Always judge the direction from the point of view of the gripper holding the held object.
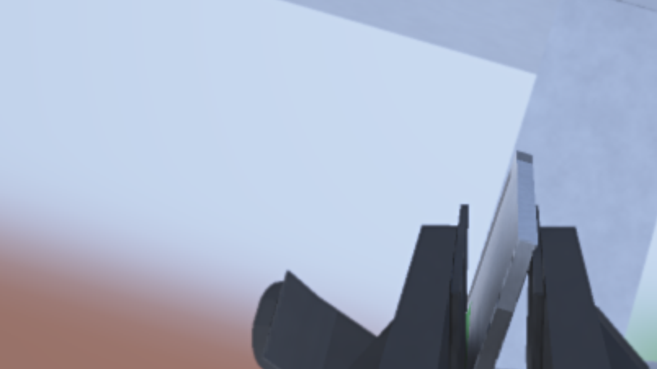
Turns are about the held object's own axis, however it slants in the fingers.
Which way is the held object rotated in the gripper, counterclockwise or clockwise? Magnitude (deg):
Clockwise, 17°
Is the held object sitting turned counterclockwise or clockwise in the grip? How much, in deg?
Clockwise, 17°
